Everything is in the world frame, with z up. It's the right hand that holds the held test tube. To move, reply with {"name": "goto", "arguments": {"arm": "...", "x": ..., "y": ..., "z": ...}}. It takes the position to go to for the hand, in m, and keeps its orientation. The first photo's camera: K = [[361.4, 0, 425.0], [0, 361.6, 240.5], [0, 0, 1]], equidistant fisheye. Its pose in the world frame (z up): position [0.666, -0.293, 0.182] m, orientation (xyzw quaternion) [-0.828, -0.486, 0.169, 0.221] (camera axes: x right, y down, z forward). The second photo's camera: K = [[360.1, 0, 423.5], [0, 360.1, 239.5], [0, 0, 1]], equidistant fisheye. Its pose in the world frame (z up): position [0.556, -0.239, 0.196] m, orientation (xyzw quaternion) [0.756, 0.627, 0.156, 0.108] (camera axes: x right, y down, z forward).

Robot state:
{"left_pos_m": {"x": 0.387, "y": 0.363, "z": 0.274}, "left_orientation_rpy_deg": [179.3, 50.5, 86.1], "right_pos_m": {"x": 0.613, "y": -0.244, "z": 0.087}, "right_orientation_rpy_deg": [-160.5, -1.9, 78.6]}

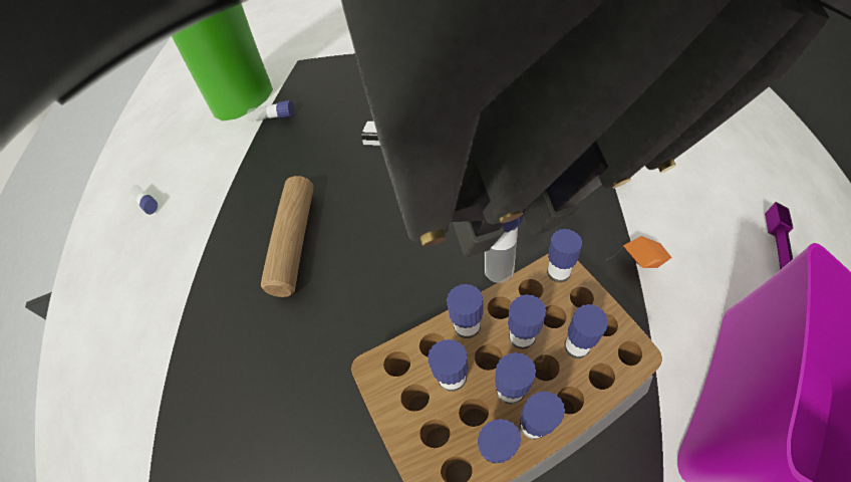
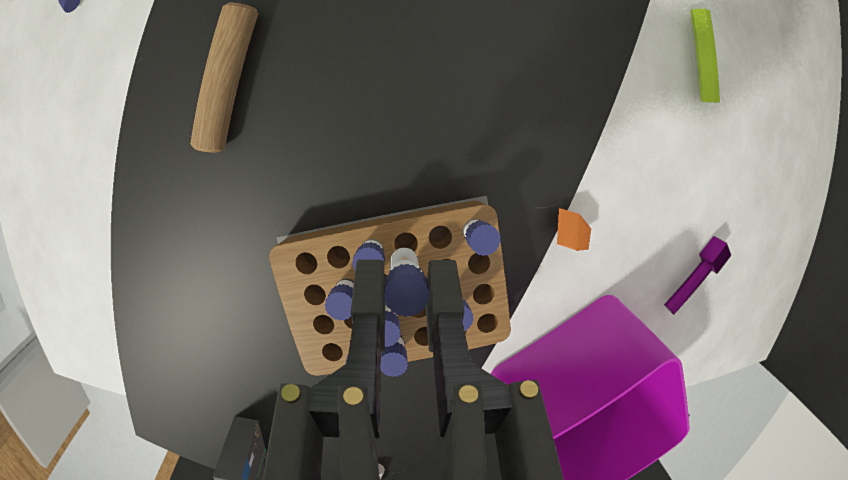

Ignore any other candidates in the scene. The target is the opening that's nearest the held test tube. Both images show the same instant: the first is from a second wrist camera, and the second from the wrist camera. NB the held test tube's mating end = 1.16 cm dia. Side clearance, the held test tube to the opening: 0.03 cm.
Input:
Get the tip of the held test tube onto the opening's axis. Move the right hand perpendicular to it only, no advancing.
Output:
{"name": "goto", "arguments": {"arm": "right", "x": 0.613, "y": -0.242, "z": 0.087}}
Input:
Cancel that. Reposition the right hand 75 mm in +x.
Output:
{"name": "goto", "arguments": {"arm": "right", "x": 0.688, "y": -0.244, "z": 0.087}}
